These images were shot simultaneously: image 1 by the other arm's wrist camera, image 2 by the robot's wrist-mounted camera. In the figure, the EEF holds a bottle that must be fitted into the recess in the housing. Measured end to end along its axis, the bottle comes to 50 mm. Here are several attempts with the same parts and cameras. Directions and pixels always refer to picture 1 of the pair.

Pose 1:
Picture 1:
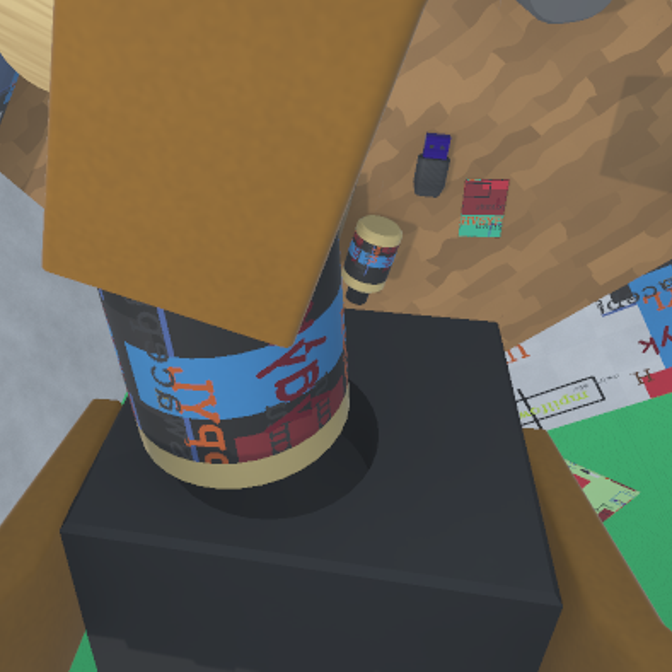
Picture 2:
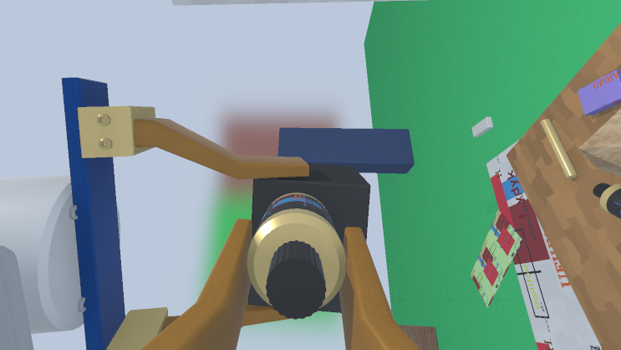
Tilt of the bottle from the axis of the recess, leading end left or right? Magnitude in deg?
Right, 6°

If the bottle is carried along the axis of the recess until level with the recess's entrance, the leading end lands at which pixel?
(246,421)

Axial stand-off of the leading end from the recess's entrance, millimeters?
1 mm

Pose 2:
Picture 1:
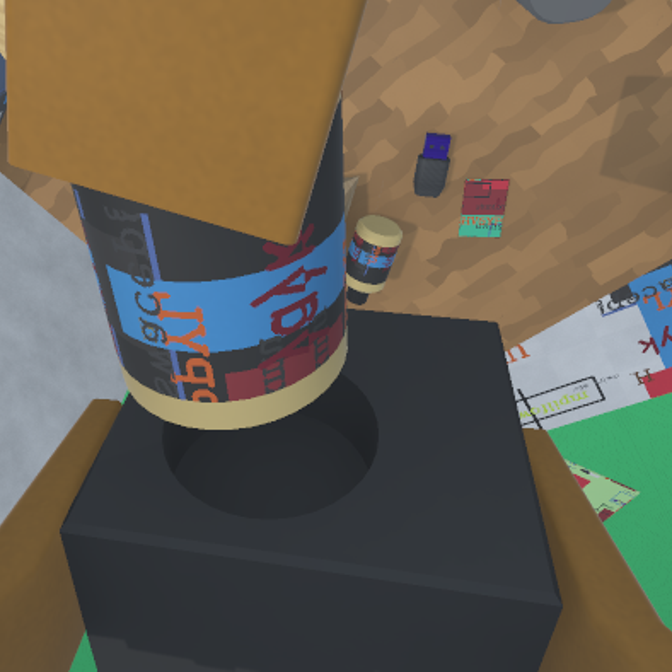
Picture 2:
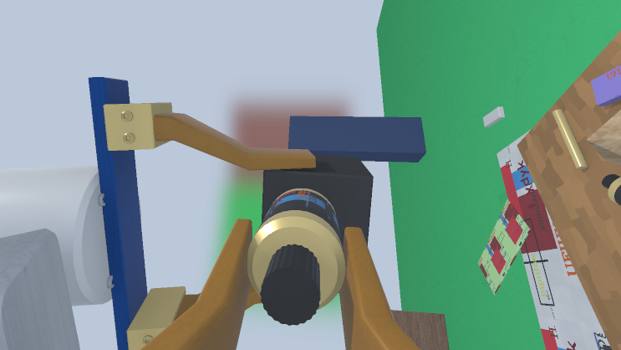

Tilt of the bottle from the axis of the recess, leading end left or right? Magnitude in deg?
Right, 4°

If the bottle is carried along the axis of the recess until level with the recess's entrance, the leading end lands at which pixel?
(240,423)

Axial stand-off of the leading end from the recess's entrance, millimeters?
10 mm

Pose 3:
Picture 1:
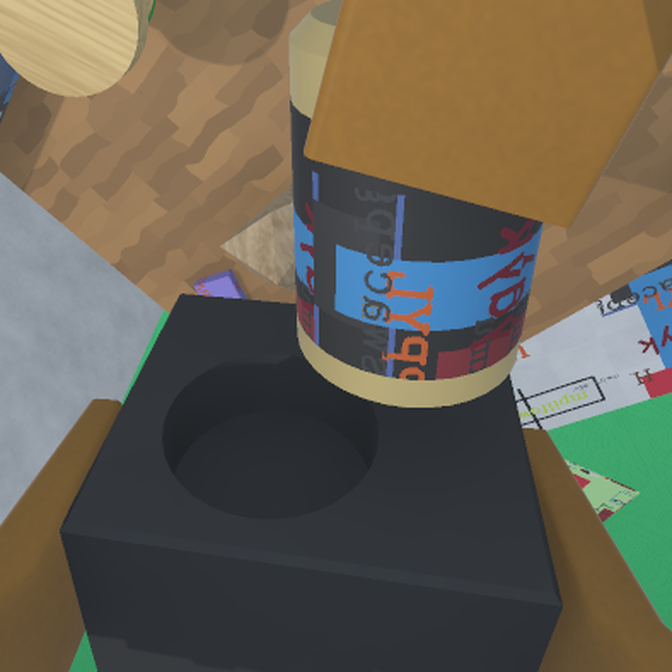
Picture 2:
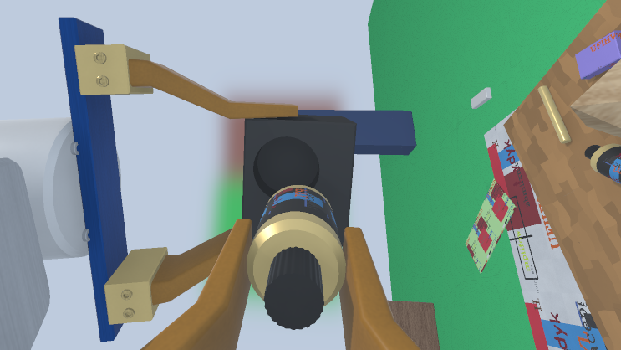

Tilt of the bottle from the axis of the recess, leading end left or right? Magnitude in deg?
Right, 2°

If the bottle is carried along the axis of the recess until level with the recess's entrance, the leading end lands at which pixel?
(396,403)

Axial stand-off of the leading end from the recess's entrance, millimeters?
10 mm

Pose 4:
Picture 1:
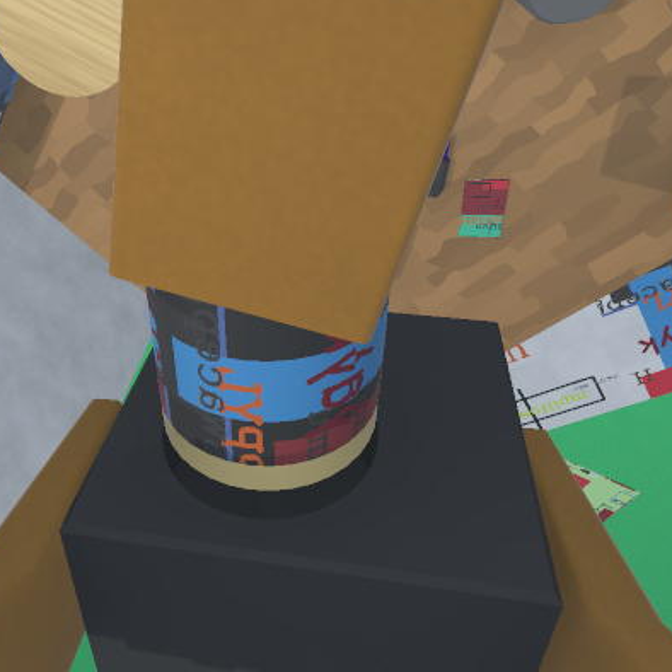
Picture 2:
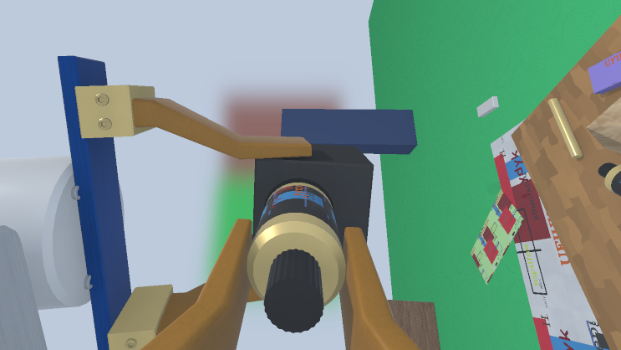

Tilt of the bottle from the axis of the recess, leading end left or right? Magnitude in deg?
0°

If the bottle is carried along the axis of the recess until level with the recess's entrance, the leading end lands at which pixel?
(270,424)

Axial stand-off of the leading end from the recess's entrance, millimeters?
2 mm
